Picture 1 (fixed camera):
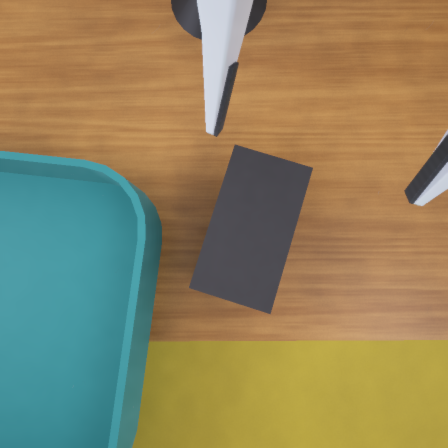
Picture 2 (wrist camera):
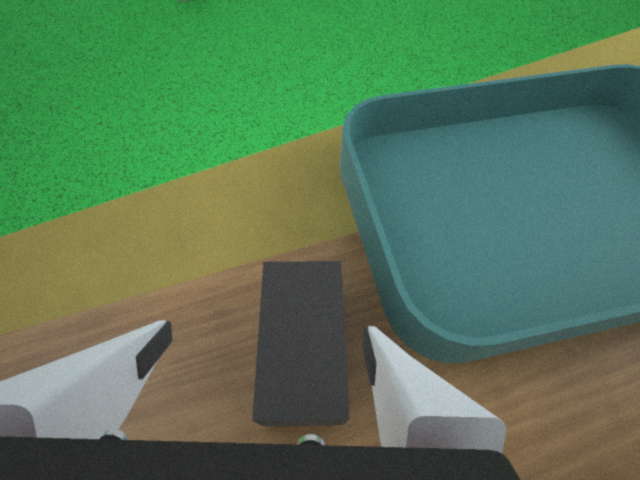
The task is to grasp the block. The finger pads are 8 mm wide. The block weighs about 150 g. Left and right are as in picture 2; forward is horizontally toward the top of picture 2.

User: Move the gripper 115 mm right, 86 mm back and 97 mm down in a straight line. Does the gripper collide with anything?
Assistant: No
